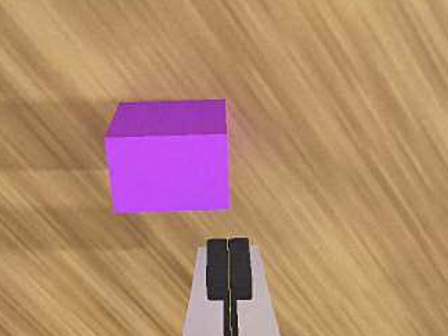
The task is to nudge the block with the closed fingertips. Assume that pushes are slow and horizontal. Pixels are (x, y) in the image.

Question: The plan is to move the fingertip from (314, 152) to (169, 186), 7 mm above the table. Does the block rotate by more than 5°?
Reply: Yes.

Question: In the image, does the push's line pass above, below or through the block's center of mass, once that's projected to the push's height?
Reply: Below it

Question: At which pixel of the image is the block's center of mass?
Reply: (171, 153)
